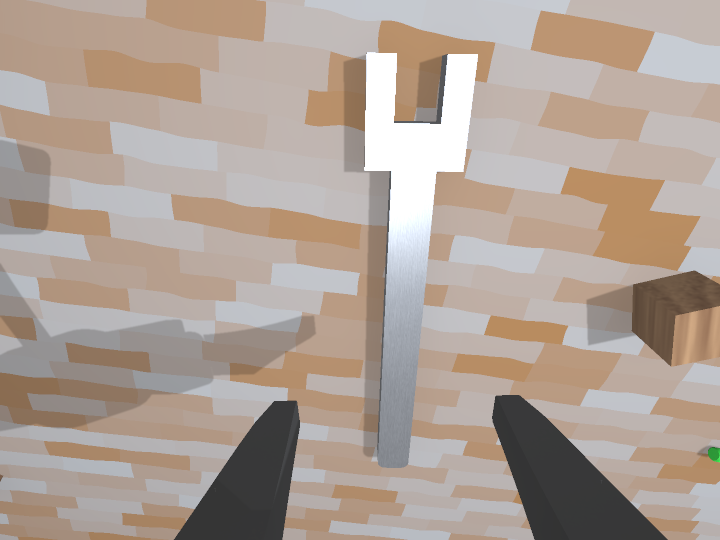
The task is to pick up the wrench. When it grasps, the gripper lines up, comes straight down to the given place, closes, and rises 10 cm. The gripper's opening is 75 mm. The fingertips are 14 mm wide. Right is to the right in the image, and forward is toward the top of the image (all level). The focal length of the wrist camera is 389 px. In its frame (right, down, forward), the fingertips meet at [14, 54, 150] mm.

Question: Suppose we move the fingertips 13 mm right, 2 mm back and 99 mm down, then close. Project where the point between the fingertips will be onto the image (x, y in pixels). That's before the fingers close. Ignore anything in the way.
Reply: [404, 289]

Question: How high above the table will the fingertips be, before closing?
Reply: 8 mm

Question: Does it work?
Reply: Yes

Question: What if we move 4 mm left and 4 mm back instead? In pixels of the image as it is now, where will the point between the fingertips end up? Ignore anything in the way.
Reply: [385, 416]

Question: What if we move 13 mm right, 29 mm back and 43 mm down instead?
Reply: [411, 389]
